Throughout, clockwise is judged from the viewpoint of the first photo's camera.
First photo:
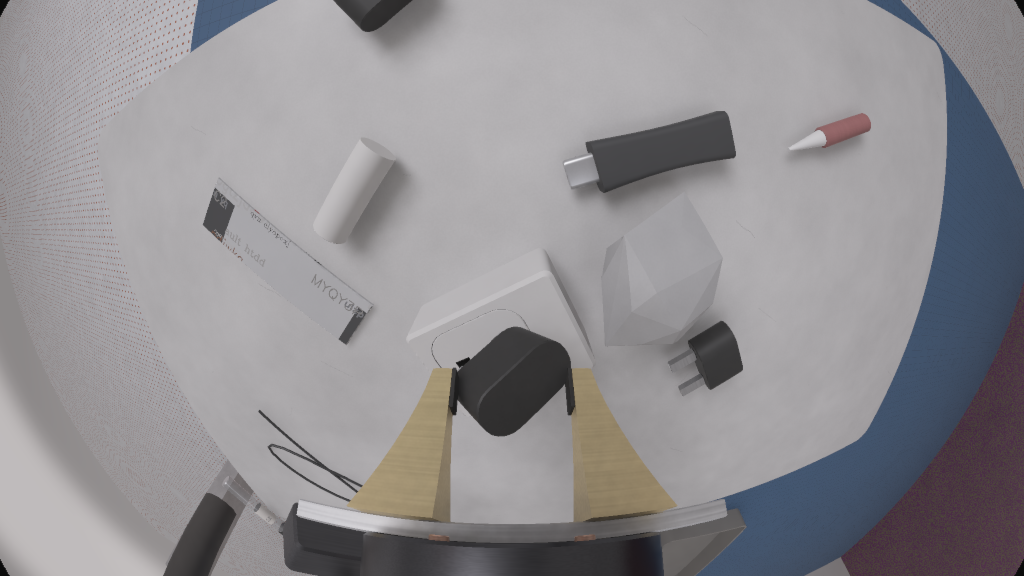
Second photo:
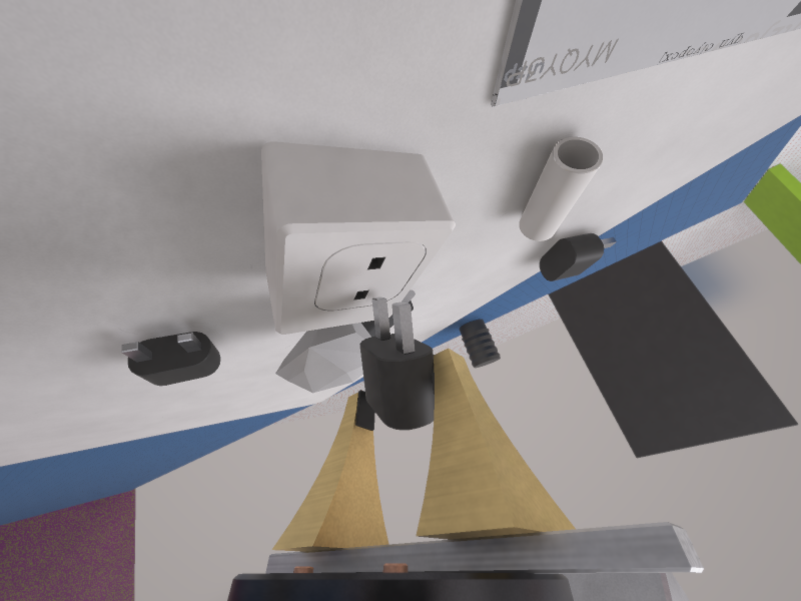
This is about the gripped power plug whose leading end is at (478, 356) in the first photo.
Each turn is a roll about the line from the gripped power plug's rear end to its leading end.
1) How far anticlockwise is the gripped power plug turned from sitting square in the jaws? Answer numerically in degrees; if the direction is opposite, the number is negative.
35.6
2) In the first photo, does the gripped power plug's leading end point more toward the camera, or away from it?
Away
